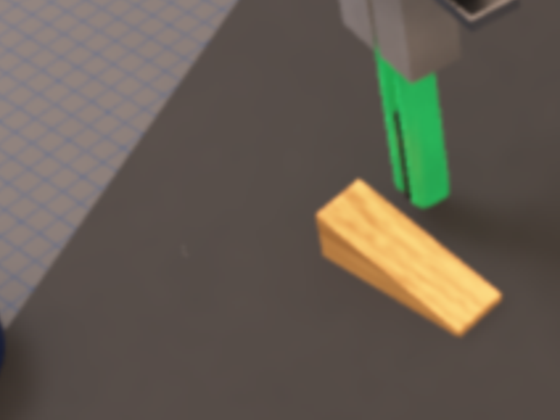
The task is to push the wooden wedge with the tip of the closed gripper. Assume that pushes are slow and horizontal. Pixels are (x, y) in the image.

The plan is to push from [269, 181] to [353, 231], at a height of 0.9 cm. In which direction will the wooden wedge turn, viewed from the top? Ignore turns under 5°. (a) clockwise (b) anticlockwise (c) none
c
